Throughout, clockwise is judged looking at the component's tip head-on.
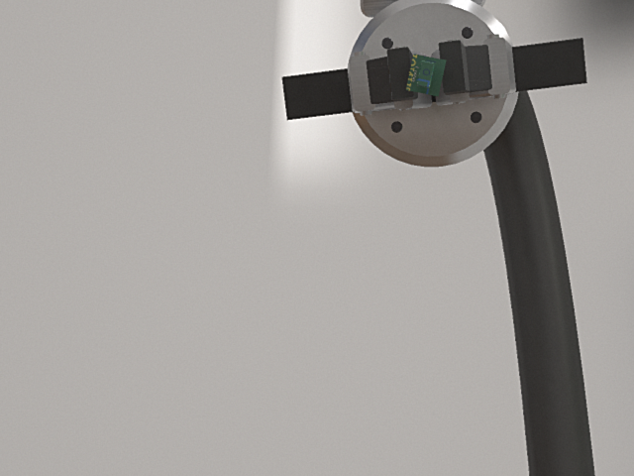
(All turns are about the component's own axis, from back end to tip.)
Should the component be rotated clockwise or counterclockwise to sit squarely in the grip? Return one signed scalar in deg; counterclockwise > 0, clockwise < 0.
18
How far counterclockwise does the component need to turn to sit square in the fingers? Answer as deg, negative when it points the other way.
18
